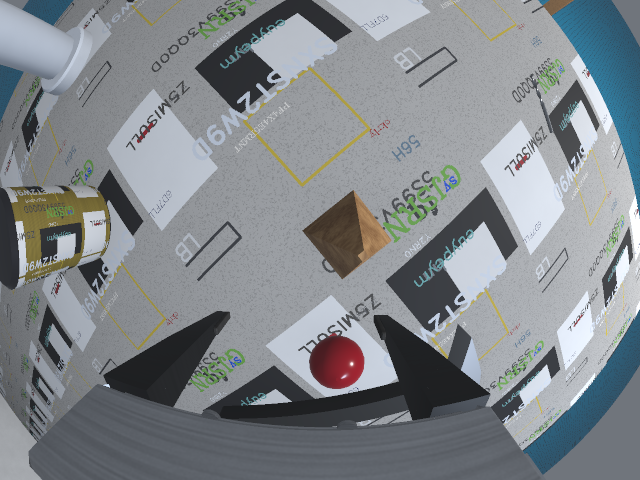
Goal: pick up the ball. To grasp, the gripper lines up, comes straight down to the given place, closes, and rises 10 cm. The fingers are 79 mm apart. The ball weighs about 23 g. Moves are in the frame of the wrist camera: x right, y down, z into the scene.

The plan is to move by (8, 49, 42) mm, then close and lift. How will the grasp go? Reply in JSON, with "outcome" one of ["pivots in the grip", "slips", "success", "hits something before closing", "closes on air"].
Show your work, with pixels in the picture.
Open fingertips: (263, 360) and (369, 361)
Their height above the table: 24 mm
Way in: clear.
The fingers overlap it by 18 mm from their tips.
Width at the pads: 40 mm
Once gripped, the pads press on it about 10° from head-on.
Weight: about 23 g
Center of mass: (336, 362), 2 mm horizontally from the middle of where it's gripped
The pads can hold that.
Answer: {"outcome": "success"}
